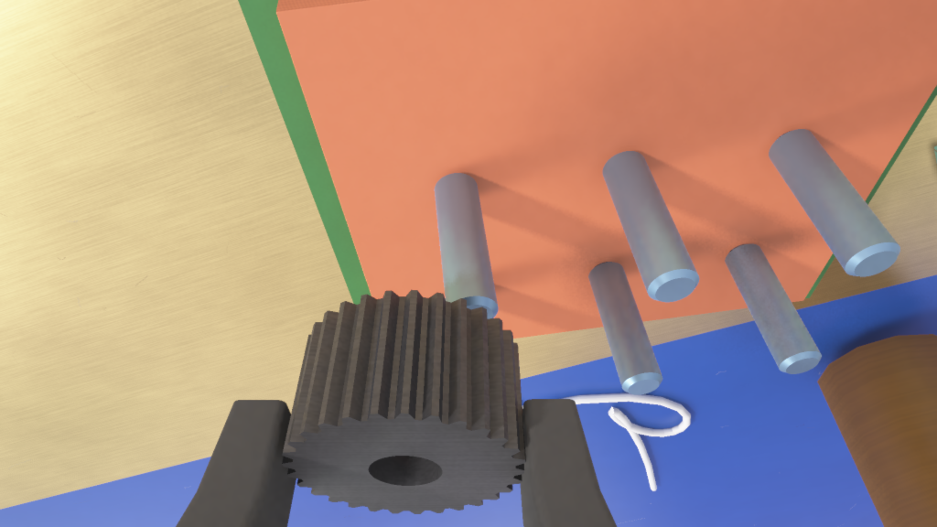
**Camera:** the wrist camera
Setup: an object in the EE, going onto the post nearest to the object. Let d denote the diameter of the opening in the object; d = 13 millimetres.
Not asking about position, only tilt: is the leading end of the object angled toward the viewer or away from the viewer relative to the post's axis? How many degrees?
2 degrees away

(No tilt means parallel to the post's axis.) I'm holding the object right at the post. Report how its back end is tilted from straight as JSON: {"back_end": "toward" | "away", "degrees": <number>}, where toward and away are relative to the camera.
{"back_end": "toward", "degrees": 2}

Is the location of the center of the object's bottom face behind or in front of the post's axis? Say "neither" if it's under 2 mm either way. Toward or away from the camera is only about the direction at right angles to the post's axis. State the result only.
in front

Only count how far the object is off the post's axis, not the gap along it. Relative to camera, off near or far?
Near

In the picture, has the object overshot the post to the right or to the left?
It has overshot to the left.

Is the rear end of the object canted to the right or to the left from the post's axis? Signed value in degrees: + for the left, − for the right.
6

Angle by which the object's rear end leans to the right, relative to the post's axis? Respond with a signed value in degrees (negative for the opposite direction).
-6

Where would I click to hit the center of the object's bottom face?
[413, 356]

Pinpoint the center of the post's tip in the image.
[473, 316]

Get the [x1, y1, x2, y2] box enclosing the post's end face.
[453, 304, 493, 327]

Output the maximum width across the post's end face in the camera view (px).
40

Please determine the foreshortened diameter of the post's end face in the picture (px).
23

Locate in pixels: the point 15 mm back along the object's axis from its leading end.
[408, 424]

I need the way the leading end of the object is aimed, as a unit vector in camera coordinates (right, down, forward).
[0.00, -0.74, 0.67]

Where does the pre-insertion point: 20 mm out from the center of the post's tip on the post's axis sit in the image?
[484, 399]

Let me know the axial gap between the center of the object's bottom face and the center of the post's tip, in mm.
10.1

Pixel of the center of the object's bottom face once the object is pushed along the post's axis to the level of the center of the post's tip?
[411, 315]

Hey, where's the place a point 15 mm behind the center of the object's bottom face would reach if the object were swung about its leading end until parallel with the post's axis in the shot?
[417, 425]
